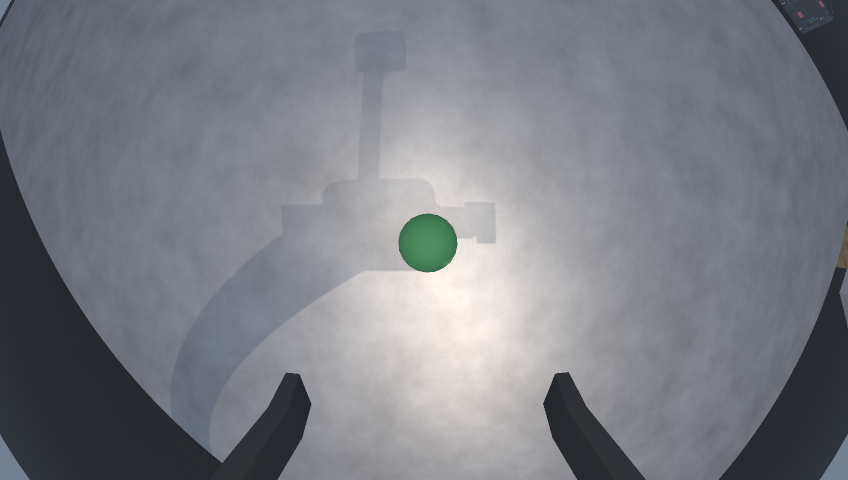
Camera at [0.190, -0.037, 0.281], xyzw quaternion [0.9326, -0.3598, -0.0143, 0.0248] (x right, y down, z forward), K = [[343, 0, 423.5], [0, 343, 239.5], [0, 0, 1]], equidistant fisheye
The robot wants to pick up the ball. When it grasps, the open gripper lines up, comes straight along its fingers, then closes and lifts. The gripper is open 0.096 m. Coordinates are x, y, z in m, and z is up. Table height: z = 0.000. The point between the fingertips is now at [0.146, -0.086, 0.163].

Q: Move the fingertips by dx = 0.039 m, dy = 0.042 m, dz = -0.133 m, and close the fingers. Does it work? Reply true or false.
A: true

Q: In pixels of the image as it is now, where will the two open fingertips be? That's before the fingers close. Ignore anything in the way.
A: [363, 232] and [493, 231]

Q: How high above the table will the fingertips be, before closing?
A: 0.030 m
